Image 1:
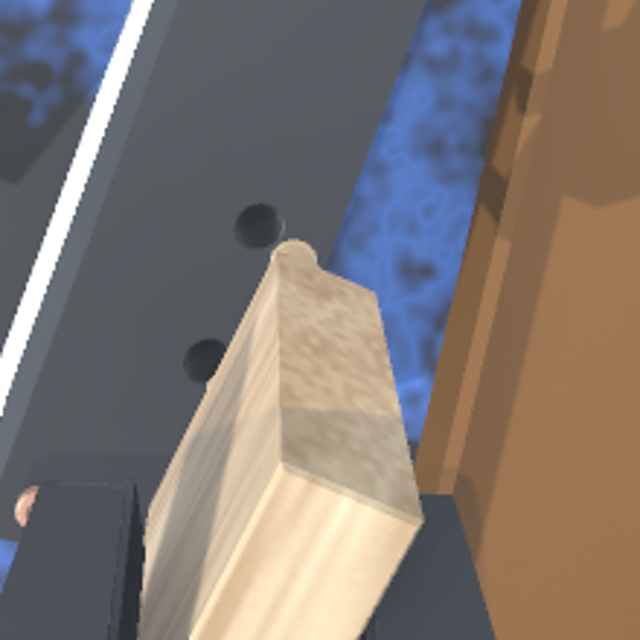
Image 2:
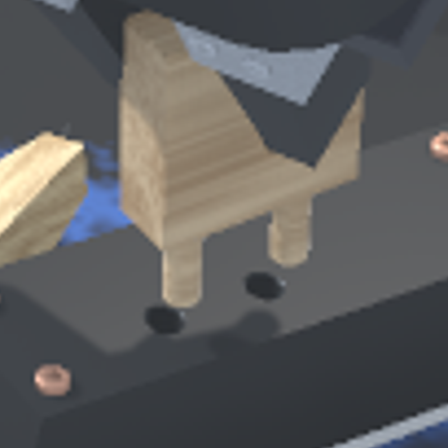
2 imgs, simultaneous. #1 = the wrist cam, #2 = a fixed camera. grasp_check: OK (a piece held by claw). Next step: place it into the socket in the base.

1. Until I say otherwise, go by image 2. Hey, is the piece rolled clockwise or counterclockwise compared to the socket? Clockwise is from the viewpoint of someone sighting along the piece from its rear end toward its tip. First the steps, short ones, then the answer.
Across its tip, its midline runs from (165, 304) to (304, 250)
Matched to the socket, that would run from (168, 307) to (301, 247)
So it's rolled about 4° clockwise
So: Clockwise

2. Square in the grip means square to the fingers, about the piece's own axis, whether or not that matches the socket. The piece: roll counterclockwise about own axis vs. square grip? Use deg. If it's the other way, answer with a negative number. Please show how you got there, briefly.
Across its tip, its midline runs from (165, 304) to (304, 250)
Square in the fingers, that would run from (189, 319) to (280, 235)
So it's rolled about 23° clockwise
So: -23

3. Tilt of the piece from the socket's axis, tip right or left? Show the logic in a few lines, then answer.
Tip at (235, 277)
20 mm back along its center line: (240, 166)
If it were straight, that would be at (265, 170)
The difference has a component of 25.0 px left
At about 6.99 px/mm, that's 25.0 / 6.99 = 3.6 mm
Its rear end leans asin(3.6 / 20) = 10° that way, so its tip points right
So: Right

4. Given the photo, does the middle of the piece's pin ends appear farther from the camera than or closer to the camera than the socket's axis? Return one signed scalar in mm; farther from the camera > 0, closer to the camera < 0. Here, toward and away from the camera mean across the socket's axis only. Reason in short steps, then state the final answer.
Image 2: tip at (235, 277), socket at (215, 302)
Image 1: tip at (261, 324), socket at (234, 294)
Let g be the gap along the axis, d the offset away from image 2's camera, and s the offset to the right in image 2
s ≈ 1.9 mm
In image 2 it looks 4.3 mm out along the axis: 0.77 g + 0.63 d = 4.3
In image 1 it looks 4.3 mm out along the axis: 0.44 g - 0.89 d - 0.12 s = 4.3
Solving: g = 6.9 mm, d = -1.7 mm
So: -1.7
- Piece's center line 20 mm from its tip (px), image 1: (259, 432)
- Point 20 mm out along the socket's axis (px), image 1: (258, 376)
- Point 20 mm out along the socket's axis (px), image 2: (243, 198)
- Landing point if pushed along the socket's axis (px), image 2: (225, 312)
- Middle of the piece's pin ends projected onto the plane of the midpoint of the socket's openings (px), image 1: (252, 299)

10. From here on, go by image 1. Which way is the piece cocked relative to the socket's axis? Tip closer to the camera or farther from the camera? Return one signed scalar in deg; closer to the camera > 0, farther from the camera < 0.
1
